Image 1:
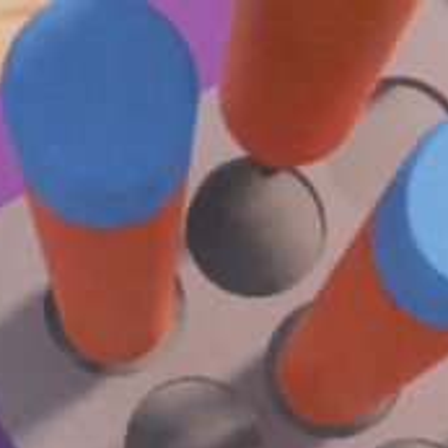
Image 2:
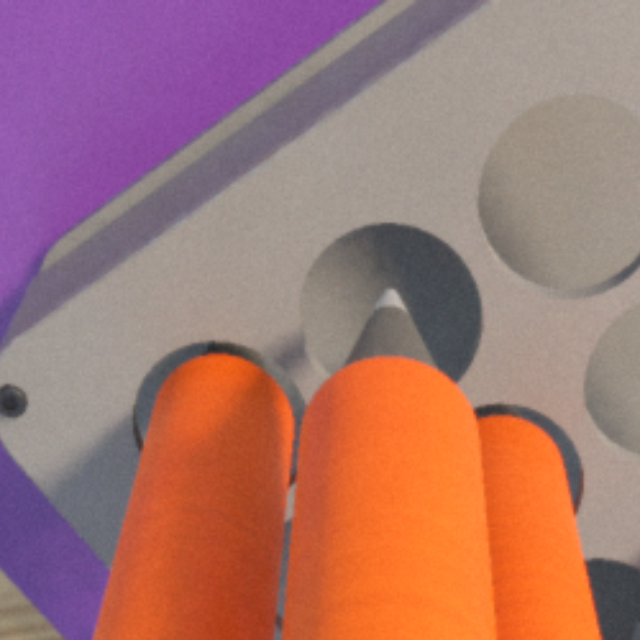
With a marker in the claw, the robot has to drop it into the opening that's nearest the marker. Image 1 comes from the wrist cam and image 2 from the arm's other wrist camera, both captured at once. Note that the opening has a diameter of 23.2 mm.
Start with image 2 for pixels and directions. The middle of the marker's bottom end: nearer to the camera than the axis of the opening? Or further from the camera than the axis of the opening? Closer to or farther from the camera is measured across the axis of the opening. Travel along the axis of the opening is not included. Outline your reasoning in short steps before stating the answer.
Image 2: leading end at (390, 296), opening at (390, 320)
Image 1: leading end at (262, 174), opening at (255, 226)
Let g be the gap along the axis, d the offset away from image 2's camera, and s the offset to the right in image 2
s ≈ 0.0 mm
In image 2 it looks -2.6 mm out along the axis: 0.34 g + 0.94 d = -2.6
In image 1 it looks 7.6 mm out along the axis: 0.29 g - 0.92 d + 0.27 s = 7.6
Solving: g = 8.1 mm, d = -5.7 mm
=> nearer
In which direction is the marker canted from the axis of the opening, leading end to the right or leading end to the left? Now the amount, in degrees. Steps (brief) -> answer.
Leading end at (390, 296)
50 mm back along its center line: (389, 505)
If it were straight, that would be at (394, 481)
The difference has a component of 5.2 px to the left
At about 10.51 px/mm, that's 5.2 / 10.51 = 0.5 mm
Its rear end leans asin(0.5 / 50) = 1° that way, so its leading end points to the right
=> right, 1°
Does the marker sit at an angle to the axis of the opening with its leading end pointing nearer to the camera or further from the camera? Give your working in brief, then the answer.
If it were straight, the marker would be seen about 19° from end-on
It's seen about 22° from end-on
Its rear end leans 22 - 19 = 3° further from the camera, so its leading end points nearer to the camera
=> nearer
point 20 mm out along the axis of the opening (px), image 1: (268, 188)
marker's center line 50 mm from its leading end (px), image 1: (302, 56)
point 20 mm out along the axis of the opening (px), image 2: (392, 382)
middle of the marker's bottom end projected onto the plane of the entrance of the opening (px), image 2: (389, 272)
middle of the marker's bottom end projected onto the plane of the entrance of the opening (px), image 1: (257, 191)
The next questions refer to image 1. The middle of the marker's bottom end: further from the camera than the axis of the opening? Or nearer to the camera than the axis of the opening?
further
